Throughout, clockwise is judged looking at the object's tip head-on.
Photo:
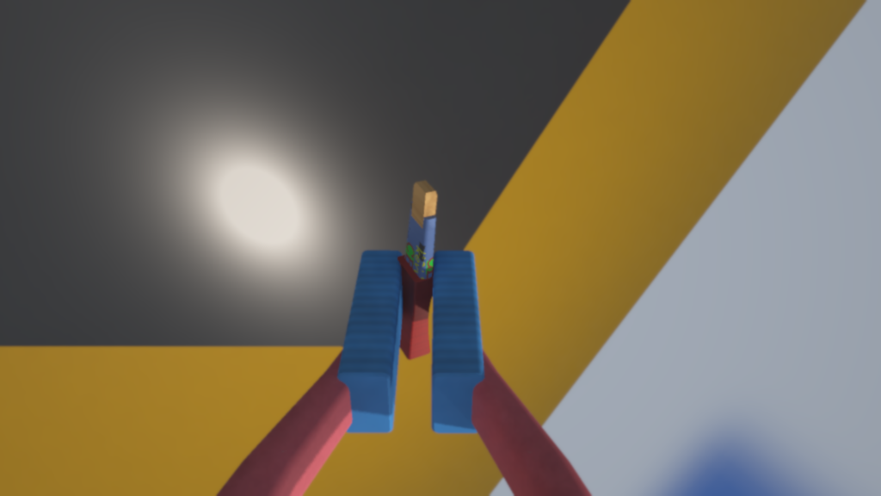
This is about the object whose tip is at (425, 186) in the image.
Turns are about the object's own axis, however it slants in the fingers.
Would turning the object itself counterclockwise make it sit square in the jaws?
No

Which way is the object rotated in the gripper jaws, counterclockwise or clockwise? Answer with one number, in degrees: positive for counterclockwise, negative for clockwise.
29
